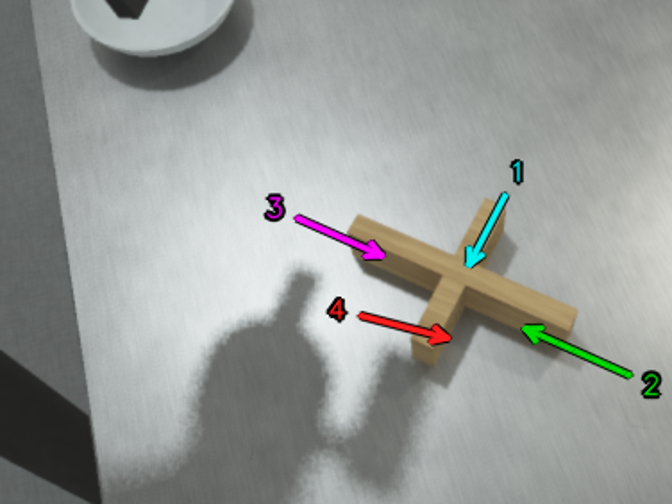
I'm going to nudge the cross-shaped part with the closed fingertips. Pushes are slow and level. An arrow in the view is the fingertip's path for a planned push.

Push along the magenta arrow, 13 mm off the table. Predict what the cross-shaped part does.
It slides along with almost no turn.
